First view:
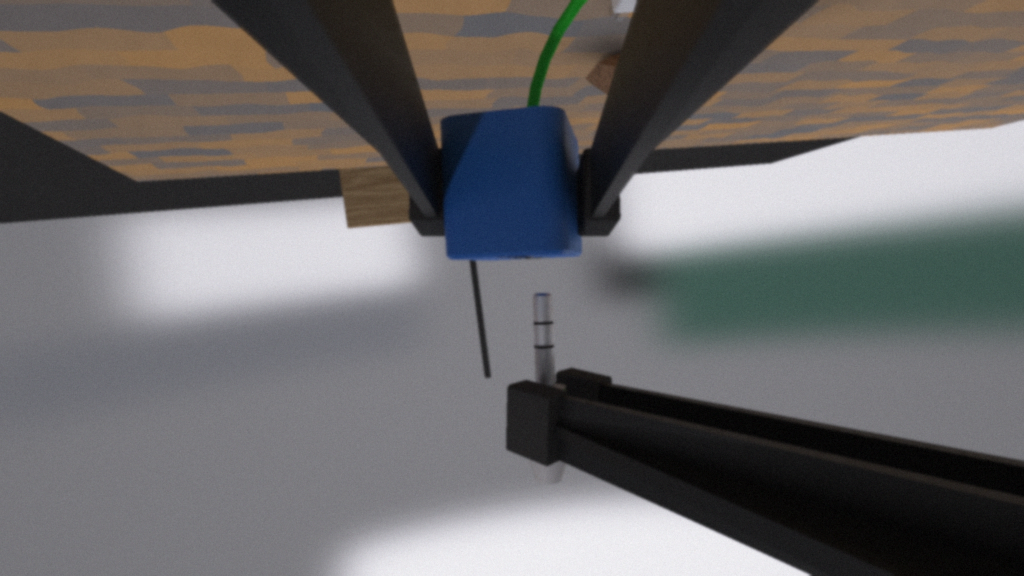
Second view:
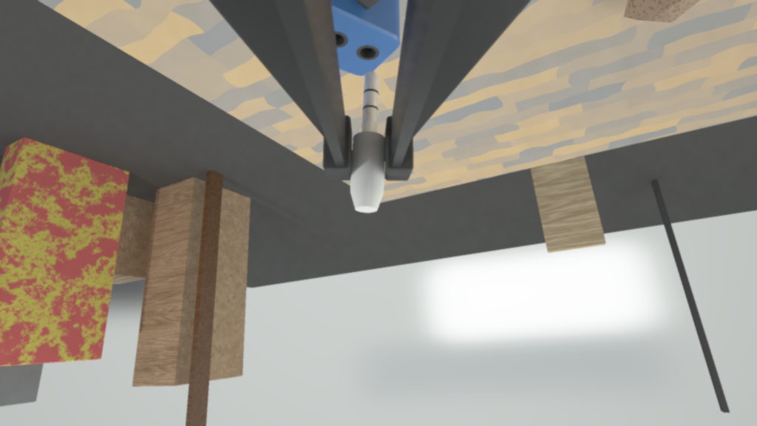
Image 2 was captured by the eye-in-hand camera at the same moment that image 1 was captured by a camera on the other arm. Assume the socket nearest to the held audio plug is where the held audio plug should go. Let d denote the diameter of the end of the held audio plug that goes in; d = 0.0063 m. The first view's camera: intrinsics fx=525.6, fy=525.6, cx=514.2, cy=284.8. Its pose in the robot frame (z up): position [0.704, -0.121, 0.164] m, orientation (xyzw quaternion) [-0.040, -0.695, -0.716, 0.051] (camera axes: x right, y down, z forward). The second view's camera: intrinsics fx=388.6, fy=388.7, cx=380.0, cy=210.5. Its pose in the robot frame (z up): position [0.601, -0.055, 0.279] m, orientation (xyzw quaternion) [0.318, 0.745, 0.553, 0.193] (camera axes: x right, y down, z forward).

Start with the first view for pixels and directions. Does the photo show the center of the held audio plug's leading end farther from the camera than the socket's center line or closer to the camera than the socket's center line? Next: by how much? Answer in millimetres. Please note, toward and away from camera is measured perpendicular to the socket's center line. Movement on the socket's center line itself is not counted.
Farther, 0.7 mm
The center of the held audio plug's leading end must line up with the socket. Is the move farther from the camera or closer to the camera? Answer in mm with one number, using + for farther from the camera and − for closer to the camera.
-0.7
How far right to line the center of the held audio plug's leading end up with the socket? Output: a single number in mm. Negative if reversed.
-1.9
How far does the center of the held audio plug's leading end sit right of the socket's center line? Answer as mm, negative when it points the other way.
1.9
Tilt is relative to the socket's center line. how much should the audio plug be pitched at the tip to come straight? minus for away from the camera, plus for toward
+2°
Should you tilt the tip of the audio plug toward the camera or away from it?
toward
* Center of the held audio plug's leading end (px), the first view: (542, 292)
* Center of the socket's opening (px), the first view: (534, 258)
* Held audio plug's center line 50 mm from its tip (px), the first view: (547, 449)
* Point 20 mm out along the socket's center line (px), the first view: (537, 320)
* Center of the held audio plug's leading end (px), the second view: (371, 74)
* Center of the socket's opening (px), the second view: (367, 52)
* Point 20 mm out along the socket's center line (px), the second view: (367, 94)
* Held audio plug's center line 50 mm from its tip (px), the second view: (367, 185)
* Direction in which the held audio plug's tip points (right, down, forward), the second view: [0.03, -0.96, 0.28]
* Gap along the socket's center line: 11.2 mm
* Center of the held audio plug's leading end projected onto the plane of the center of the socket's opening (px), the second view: (371, 51)
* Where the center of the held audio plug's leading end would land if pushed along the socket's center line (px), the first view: (540, 257)
